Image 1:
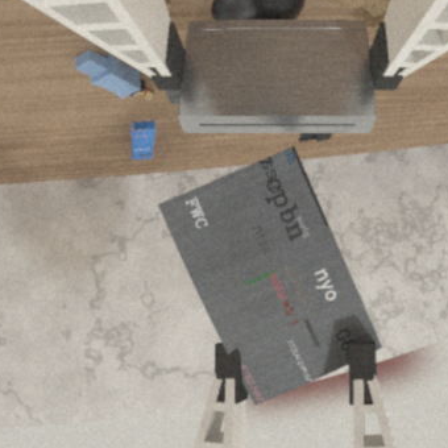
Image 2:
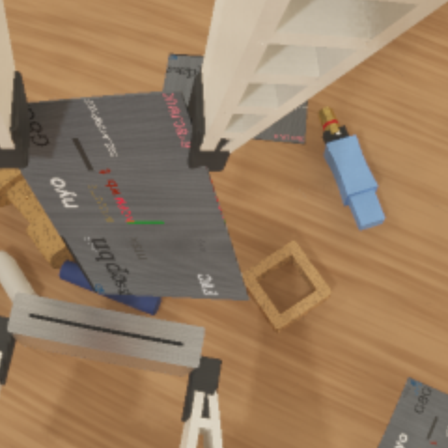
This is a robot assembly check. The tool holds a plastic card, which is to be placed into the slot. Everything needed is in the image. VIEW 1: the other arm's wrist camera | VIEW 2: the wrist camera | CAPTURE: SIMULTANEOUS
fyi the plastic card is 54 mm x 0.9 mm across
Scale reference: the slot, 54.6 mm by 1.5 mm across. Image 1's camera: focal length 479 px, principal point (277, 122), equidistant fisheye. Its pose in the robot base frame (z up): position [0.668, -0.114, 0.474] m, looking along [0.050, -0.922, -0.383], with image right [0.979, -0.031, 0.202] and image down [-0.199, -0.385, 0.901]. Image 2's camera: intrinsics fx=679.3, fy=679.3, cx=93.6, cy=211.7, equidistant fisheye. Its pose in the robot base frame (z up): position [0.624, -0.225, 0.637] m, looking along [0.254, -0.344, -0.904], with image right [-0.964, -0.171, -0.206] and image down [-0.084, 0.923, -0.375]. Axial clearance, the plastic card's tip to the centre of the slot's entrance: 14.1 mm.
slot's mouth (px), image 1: (277, 124)
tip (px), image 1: (226, 175)
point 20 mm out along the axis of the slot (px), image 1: (277, 180)
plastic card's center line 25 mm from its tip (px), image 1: (253, 238)
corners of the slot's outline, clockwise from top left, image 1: (201, 124), (353, 123), (352, 125), (201, 125)
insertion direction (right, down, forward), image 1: [0.00, -0.91, 0.42]
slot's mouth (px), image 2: (106, 330)
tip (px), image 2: (169, 296)
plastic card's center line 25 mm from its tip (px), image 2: (147, 250)
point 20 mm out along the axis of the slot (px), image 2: (106, 321)
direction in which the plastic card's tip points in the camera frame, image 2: [0.34, 0.64, 0.69]
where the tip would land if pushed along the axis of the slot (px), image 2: (165, 304)
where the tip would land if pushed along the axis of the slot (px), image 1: (227, 139)
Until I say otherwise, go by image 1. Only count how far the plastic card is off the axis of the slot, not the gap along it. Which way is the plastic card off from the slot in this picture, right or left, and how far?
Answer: Left, 18 mm
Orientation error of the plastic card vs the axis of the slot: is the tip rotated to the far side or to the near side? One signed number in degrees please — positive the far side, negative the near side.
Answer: -19
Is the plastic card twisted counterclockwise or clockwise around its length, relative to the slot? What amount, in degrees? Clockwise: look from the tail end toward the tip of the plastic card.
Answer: clockwise, 2°
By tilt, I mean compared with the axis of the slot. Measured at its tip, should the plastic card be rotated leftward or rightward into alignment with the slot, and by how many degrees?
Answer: Rightward, 25°
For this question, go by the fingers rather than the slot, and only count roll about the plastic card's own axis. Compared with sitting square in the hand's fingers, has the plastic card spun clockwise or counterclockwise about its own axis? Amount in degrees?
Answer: clockwise, 16°
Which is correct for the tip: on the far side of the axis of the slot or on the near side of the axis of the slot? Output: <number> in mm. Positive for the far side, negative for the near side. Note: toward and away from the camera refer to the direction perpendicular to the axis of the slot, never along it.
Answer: 14
